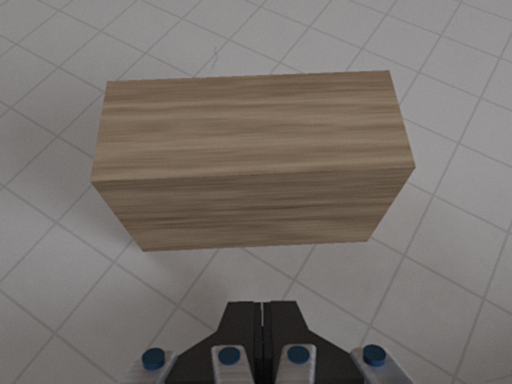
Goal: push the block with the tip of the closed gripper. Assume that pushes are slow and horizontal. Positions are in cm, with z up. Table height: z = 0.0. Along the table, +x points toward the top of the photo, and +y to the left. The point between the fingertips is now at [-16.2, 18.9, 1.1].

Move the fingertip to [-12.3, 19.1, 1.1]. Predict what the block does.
It slides along with almost no turn.
